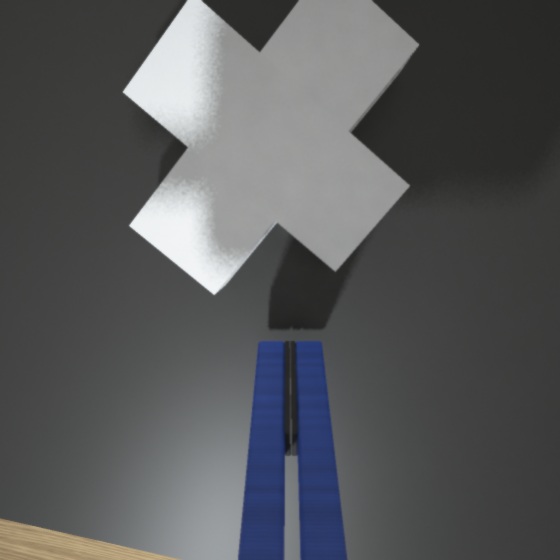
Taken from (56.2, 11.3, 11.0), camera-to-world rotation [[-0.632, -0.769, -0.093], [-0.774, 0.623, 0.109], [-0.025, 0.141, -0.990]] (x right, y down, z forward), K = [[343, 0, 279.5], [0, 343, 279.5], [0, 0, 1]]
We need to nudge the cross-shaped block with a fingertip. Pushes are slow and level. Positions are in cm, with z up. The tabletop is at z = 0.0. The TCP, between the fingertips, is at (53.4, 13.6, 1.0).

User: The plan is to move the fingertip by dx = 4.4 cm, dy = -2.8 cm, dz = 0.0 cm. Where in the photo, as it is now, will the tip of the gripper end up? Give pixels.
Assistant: (269, 175)

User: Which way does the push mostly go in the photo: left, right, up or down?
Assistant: up

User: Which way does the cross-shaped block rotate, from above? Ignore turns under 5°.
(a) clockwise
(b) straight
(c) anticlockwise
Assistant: b

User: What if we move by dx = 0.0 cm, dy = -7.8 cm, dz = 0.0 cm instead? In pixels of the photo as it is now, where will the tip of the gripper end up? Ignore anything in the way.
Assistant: (505, 185)
